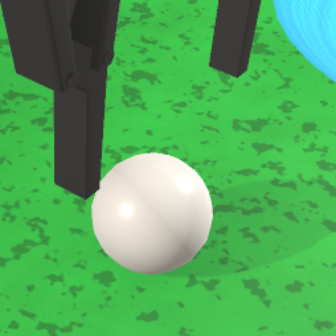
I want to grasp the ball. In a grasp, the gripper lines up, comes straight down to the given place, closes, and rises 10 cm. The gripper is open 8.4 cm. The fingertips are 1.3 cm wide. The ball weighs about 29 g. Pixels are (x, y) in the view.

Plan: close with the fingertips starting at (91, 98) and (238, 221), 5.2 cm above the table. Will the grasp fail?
Yes
